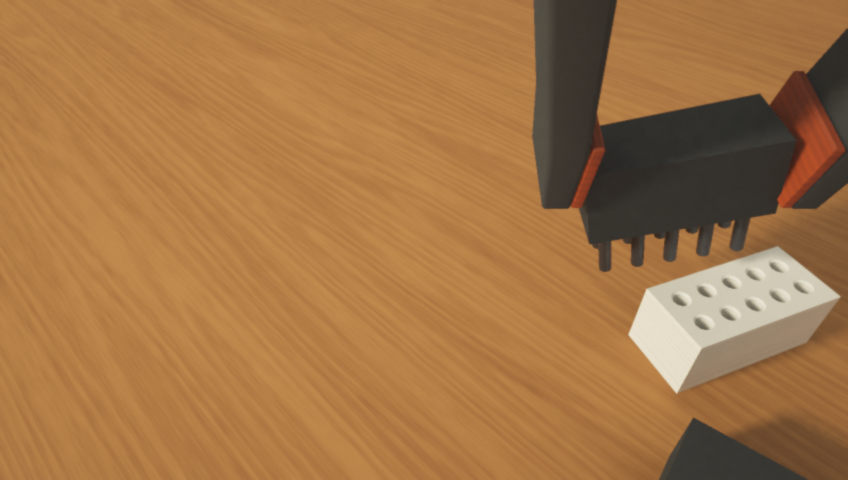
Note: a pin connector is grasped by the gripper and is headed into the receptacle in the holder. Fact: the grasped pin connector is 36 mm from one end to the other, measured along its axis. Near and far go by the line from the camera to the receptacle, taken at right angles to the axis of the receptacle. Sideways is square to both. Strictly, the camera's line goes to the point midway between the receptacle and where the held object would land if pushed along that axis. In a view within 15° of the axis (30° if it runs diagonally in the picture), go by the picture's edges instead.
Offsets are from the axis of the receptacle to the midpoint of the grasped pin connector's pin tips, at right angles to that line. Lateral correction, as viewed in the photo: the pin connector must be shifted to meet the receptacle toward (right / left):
Right
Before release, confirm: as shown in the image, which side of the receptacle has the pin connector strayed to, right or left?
Left
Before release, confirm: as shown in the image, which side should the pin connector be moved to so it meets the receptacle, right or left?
Right
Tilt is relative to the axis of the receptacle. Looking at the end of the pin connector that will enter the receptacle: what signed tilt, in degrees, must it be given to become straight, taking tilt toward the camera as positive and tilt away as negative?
11°
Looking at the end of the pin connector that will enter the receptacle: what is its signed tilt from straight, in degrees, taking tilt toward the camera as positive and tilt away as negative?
-11°
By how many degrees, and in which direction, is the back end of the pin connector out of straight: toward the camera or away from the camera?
11°, toward the camera
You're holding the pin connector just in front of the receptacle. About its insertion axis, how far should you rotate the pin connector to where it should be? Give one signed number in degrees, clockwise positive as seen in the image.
-21°
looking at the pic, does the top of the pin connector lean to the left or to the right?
left
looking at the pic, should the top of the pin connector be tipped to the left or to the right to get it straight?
right
